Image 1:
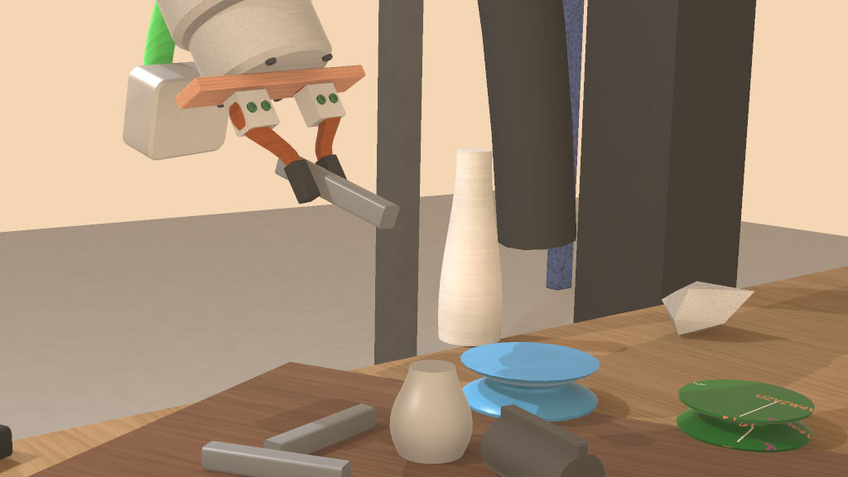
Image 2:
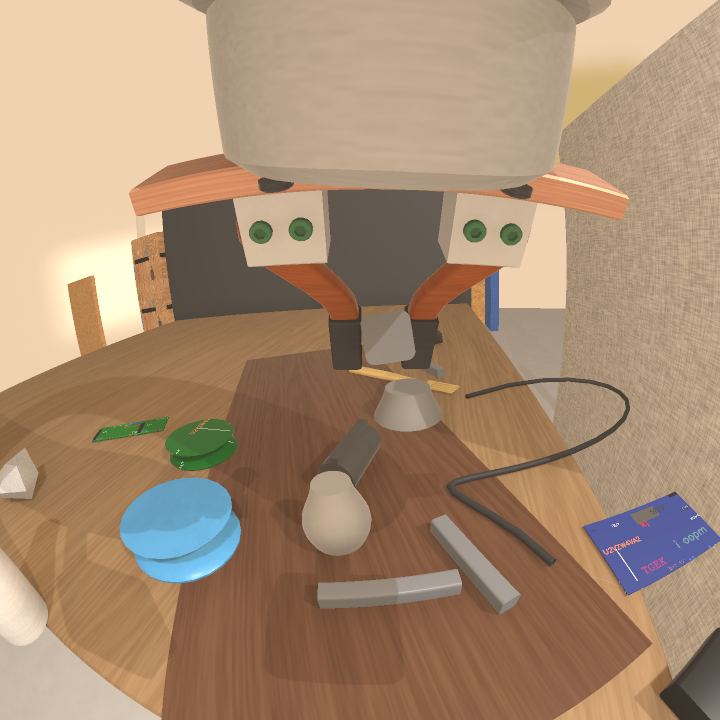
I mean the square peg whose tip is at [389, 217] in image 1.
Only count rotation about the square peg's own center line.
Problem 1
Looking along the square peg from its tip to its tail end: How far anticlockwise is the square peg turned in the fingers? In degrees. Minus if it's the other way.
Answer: -8

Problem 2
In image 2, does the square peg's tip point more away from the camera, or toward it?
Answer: away

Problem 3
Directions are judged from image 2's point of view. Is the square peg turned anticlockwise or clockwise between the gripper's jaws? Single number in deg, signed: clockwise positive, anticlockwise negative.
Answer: -8

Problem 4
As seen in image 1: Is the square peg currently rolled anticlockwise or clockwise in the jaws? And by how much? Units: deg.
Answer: clockwise, 8°
